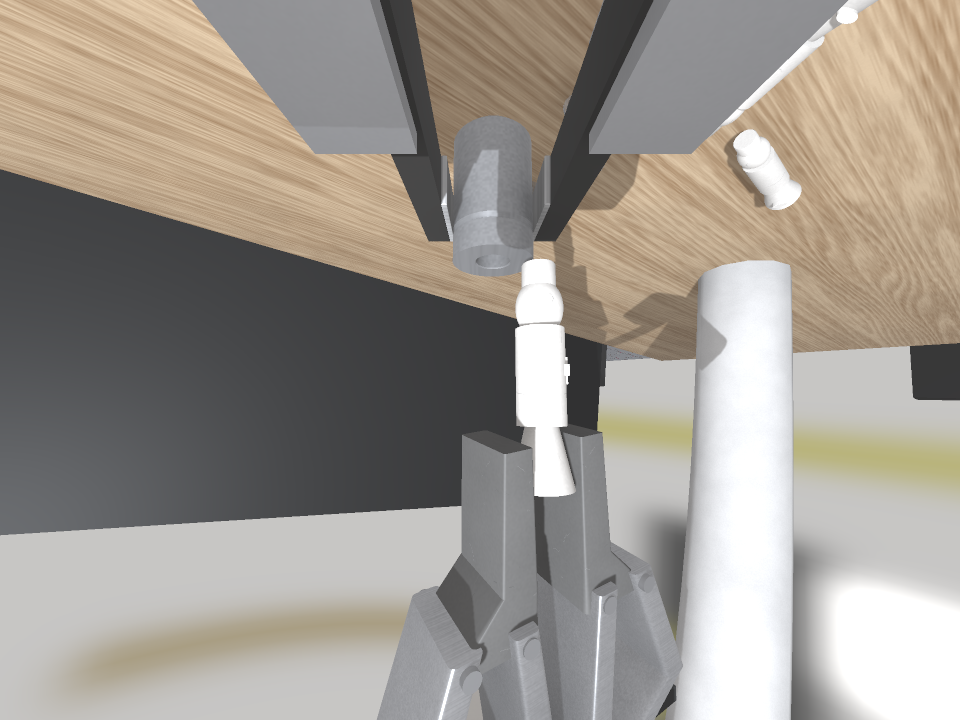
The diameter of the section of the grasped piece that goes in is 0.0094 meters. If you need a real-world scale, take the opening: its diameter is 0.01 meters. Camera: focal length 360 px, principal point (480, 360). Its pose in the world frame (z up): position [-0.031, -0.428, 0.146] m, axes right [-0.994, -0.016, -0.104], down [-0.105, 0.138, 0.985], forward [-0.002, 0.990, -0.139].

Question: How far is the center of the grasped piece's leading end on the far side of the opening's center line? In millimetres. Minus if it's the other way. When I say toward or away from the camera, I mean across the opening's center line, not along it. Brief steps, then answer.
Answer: Tip at (538, 265), opening at (492, 262)
Gap along the axis ≈ 2.7 mm
Pushed straight in, it lands at (538, 256)
Its miss has a component of 4.2 px to the near side
Scale that way ≈ 1.4 px/mm
Offset = 4.2 / 1.4 = 3.0 mm
So: -3.0
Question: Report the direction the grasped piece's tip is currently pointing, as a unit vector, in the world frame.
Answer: [0.10, -0.01, -0.99]
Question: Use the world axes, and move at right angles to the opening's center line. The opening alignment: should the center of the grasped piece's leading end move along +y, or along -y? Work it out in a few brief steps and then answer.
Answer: Move right ≈ -12.9 mm, along [-0.99, -0.12, -0.10]
Move to the far side ≈ 3.0 mm, along [-0.12, 0.99, -0.02]
y: -12.9 × -0.12 + 3.0 × 0.99 = 4.5 mm
So: +y
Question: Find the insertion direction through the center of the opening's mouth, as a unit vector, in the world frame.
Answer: [0.10, -0.01, -0.99]
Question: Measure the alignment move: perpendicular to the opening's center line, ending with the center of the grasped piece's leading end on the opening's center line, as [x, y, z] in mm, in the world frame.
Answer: [12.4, 4.5, 1.2]
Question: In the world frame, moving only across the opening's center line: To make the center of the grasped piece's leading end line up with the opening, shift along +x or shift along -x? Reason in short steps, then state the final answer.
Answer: Move right ≈ -12.9 mm, along [-0.99, -0.12, -0.10]
Move to the far side ≈ 3.0 mm, along [-0.12, 0.99, -0.02]
x: -12.9 × -0.99 + 3.0 × -0.12 = 12.4 mm
So: +x
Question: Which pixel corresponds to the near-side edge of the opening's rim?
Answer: (491, 255)
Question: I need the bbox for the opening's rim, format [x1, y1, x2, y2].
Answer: [476, 255, 510, 268]
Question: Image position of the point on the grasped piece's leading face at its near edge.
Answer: (539, 258)
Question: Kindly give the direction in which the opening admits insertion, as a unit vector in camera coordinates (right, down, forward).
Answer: [0.00, -0.99, 0.13]
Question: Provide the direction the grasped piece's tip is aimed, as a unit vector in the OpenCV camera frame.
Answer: [0.00, -0.99, 0.13]
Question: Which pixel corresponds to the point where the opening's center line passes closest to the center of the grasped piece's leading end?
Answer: (493, 270)
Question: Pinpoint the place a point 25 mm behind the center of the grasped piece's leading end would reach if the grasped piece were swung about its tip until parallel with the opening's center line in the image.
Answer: (540, 353)
